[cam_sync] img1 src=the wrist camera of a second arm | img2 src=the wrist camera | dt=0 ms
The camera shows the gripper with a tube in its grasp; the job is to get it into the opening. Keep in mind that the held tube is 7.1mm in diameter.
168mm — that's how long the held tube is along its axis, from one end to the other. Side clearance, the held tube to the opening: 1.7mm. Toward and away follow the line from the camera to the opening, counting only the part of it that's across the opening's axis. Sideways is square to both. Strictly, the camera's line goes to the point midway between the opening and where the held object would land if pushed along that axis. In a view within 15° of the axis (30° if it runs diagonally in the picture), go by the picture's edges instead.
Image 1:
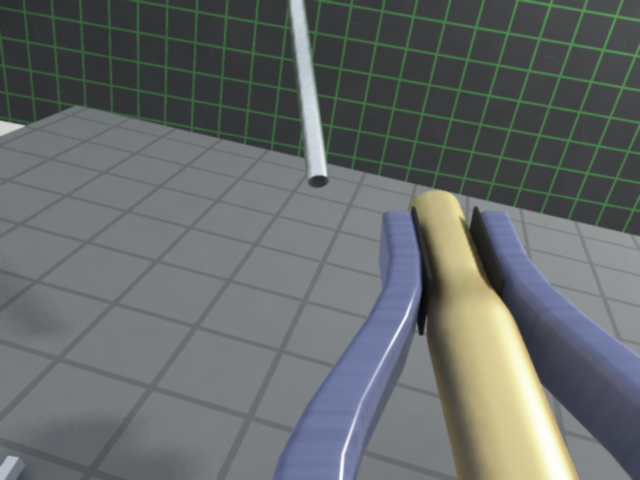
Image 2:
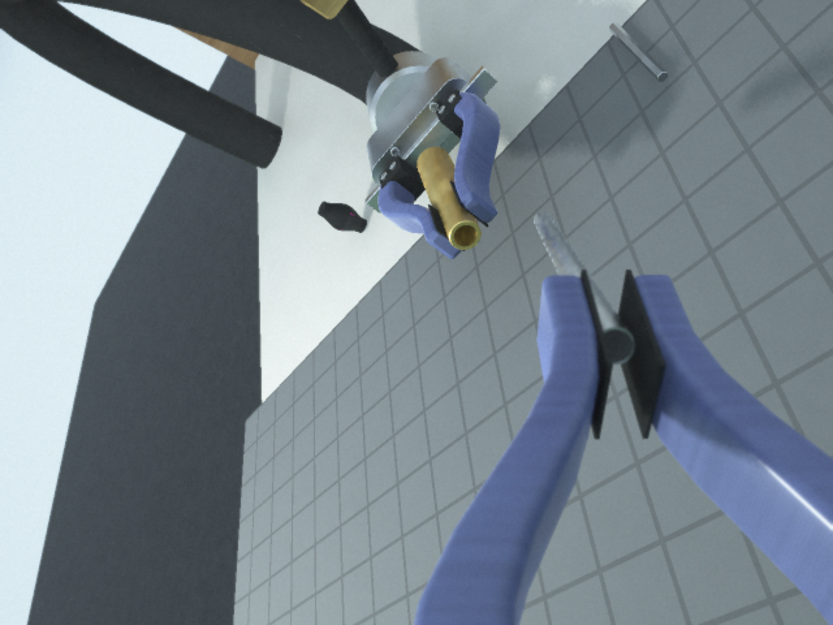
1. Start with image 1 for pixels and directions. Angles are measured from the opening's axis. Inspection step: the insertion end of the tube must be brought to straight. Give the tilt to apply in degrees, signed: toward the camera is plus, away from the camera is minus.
22°
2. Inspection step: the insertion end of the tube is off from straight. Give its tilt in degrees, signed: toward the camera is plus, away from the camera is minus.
-22°
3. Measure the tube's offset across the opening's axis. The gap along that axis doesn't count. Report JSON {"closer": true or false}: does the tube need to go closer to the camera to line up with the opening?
{"closer": true}
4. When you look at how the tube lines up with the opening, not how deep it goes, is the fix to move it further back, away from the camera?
No
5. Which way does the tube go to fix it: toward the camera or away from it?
Toward the camera, 1 mm.
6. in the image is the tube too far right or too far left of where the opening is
too far left
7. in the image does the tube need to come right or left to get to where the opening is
right
